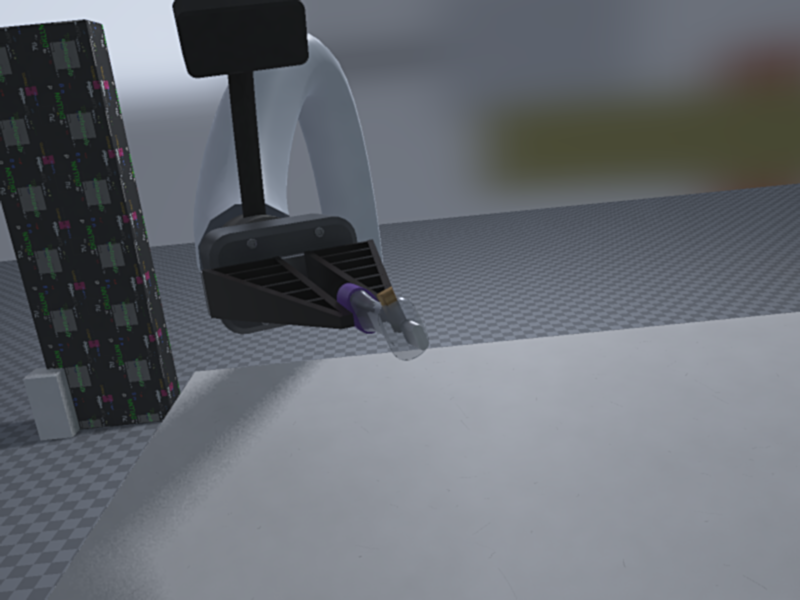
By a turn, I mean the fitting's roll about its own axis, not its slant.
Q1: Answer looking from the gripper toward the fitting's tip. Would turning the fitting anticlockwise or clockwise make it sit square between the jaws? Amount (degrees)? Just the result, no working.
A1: anticlockwise, 17°
